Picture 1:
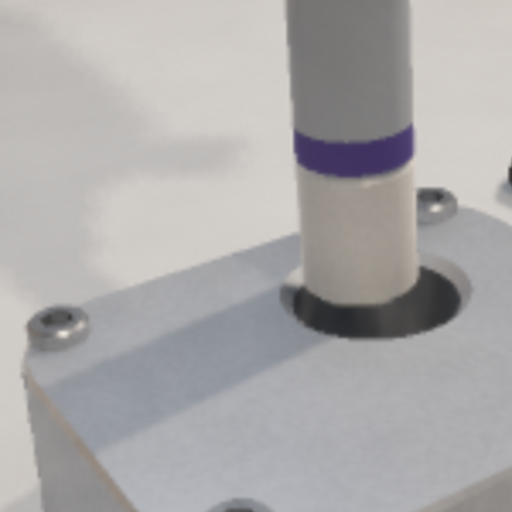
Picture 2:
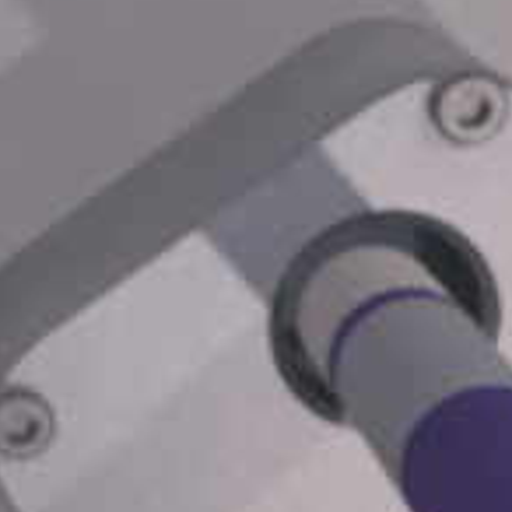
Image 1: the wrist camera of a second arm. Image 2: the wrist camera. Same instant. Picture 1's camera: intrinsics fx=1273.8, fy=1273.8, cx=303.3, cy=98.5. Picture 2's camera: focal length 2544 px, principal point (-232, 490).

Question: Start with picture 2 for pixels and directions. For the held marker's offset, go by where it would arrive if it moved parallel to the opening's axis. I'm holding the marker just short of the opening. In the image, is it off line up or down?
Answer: up

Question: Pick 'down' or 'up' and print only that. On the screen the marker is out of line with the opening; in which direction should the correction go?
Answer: down

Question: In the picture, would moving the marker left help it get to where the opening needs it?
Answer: No
